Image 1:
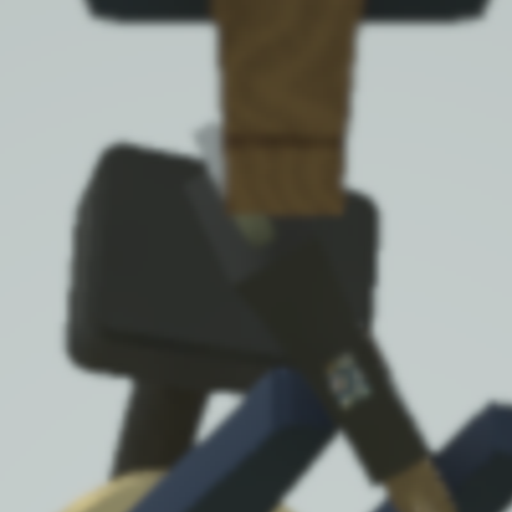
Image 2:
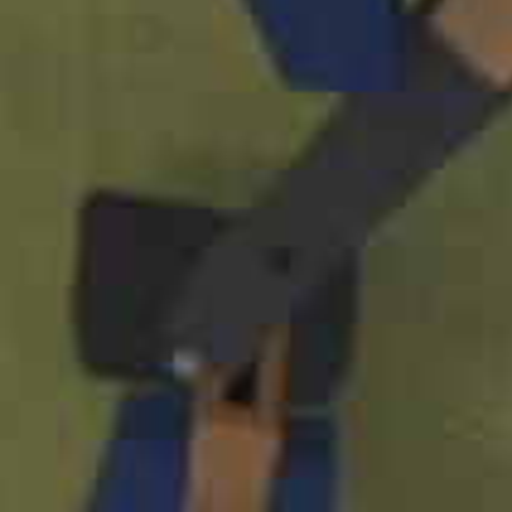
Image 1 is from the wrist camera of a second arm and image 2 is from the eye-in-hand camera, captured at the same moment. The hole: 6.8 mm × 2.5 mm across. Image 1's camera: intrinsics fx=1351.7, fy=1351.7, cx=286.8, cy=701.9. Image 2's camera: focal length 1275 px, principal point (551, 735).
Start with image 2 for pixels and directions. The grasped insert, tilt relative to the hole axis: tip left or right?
Left
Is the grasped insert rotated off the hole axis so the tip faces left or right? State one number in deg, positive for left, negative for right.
18
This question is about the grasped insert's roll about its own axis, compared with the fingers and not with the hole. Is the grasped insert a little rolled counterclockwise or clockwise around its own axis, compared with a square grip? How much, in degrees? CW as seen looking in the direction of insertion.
Clockwise, 24°
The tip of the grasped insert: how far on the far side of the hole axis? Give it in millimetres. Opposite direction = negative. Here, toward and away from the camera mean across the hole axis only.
-0.5
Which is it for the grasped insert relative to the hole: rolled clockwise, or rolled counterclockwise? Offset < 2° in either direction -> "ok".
Clockwise
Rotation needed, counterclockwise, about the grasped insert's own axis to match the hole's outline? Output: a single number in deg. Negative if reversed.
24
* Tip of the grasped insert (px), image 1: (219, 159)
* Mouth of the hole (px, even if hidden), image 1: (284, 135)
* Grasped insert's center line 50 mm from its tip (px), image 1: (397, 456)
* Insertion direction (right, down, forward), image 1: [0.01, -0.22, -0.98]
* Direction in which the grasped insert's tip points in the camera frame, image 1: [-0.30, -0.20, -0.93]
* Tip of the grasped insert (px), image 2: (193, 347)
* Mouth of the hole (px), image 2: (242, 368)
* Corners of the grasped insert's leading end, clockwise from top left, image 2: (201, 314), (219, 327), (185, 380), (166, 367)
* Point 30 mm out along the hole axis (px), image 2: (280, 139)
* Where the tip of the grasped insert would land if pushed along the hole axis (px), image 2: (191, 363)
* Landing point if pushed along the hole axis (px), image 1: (217, 131)
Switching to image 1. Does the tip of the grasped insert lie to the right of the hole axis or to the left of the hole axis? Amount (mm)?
Left, 4.0 mm
